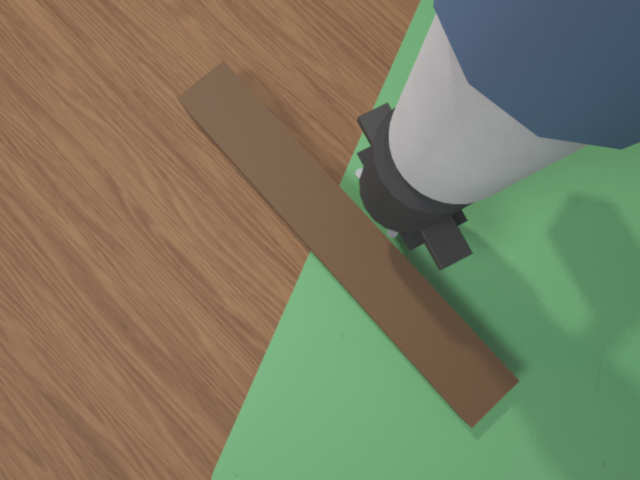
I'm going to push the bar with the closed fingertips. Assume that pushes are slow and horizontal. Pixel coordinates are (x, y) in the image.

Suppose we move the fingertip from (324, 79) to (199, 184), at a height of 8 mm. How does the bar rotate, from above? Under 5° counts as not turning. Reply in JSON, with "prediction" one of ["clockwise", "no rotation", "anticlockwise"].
{"prediction": "anticlockwise"}
